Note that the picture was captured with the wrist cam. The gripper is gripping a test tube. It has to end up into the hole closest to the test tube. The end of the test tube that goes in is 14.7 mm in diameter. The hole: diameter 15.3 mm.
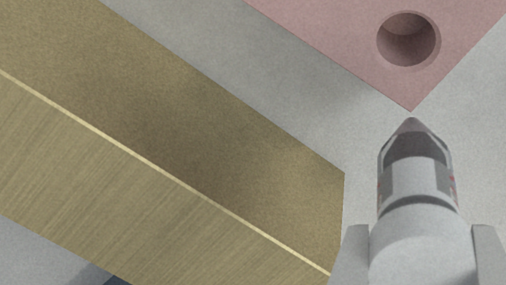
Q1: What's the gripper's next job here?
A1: It's lined up and straight, so slide it straight in.
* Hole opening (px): (406, 42)
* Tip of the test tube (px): (411, 124)
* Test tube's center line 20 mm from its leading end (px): (415, 183)
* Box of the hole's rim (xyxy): [376, 15, 436, 69]
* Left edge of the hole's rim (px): (376, 45)
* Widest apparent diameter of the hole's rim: 60 px
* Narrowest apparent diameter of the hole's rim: 54 px
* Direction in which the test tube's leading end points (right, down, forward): [0.00, -0.60, 0.80]
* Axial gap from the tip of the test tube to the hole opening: 36.6 mm
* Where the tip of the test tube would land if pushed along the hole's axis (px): (406, 42)
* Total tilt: 0 degrees
